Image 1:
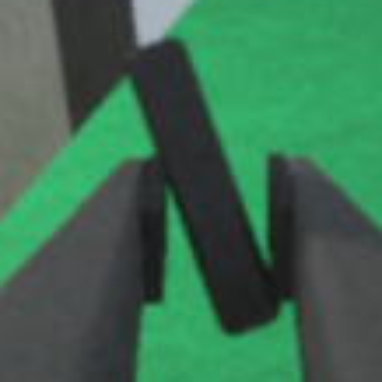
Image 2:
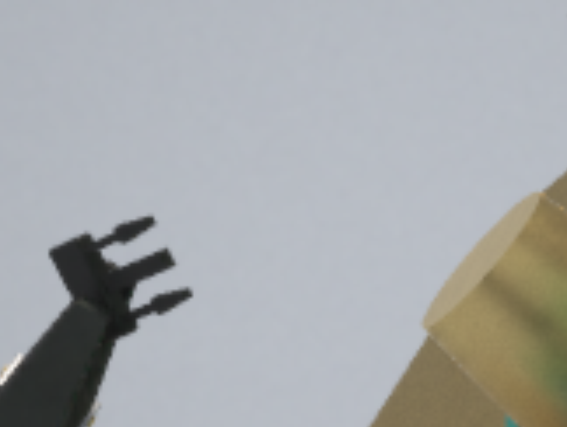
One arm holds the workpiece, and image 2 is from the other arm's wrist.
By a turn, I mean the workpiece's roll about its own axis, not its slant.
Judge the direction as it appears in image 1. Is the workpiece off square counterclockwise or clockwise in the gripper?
counterclockwise

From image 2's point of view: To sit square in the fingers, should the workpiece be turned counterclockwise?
yes

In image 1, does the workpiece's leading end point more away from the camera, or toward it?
away

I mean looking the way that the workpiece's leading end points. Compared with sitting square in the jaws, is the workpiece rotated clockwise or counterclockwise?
counterclockwise

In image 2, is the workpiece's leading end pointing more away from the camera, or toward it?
toward

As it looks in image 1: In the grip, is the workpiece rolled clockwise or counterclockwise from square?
counterclockwise
